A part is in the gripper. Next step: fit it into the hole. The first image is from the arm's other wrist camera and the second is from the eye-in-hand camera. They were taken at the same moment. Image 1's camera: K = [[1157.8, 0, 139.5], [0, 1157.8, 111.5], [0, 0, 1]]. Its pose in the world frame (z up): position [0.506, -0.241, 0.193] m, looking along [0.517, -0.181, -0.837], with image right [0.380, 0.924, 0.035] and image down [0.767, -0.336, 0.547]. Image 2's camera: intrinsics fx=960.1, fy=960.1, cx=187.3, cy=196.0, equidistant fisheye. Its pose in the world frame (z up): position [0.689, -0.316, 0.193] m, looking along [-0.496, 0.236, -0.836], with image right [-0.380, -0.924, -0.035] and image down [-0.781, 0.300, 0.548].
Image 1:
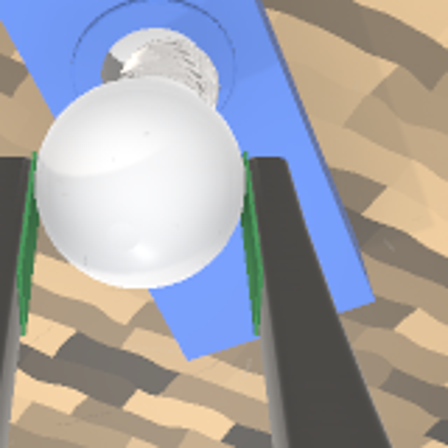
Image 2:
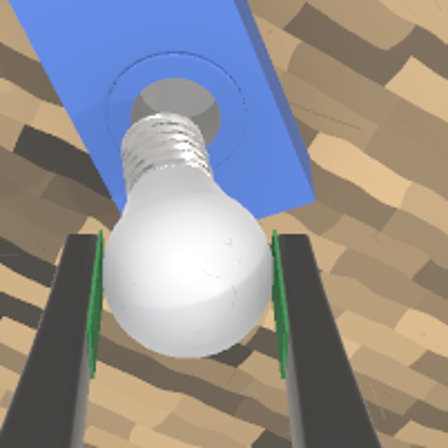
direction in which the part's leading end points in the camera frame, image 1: [0.15, -0.42, 0.90]
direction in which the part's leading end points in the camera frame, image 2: [-0.15, -0.66, 0.74]
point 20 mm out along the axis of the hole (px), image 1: (159, 139)
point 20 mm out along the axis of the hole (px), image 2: (170, 170)
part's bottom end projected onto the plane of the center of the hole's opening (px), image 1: (168, 62)
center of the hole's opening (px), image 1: (154, 74)
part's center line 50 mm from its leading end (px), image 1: (123, 235)
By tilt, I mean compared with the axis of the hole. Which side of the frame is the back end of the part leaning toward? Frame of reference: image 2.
Right
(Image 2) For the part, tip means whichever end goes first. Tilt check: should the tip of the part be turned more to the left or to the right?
right
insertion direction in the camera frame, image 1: [-0.04, -0.55, 0.84]
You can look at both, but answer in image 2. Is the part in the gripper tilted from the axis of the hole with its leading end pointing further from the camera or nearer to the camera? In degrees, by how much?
nearer, 7.1°
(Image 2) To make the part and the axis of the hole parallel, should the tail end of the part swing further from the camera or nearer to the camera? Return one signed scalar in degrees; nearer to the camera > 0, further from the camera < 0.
7.1
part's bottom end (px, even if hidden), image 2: (161, 144)
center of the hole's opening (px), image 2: (175, 118)
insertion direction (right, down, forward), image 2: [0.04, -0.55, 0.84]
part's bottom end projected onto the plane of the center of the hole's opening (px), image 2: (163, 128)
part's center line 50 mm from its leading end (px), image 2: (200, 335)
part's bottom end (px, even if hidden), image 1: (170, 82)
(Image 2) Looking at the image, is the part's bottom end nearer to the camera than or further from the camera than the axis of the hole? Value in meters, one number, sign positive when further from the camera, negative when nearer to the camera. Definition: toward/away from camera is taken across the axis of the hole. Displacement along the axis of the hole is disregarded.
0.0026
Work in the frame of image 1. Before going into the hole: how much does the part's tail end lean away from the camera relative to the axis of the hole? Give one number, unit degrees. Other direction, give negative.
-9.2
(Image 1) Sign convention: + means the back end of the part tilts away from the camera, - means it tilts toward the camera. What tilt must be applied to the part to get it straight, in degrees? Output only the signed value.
+9.2
